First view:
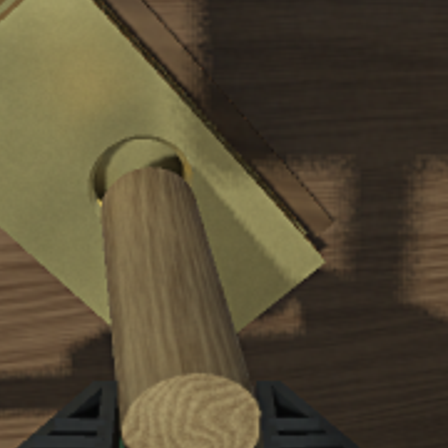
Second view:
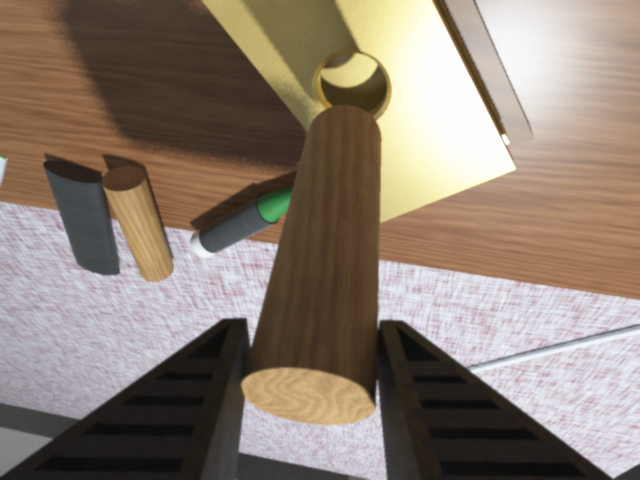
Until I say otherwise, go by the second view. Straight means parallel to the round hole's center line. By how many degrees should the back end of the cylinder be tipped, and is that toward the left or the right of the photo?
4°, toward the left.
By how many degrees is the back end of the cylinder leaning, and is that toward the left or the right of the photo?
4°, toward the right.
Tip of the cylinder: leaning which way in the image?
Left
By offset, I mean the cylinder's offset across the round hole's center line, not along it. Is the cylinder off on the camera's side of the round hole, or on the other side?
the other side
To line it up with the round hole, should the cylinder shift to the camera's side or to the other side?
the camera's side
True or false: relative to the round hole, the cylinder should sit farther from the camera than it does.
False
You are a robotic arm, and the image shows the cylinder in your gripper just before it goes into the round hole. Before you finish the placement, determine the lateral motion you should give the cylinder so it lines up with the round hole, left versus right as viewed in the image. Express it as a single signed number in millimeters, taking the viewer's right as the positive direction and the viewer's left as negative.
-2 mm
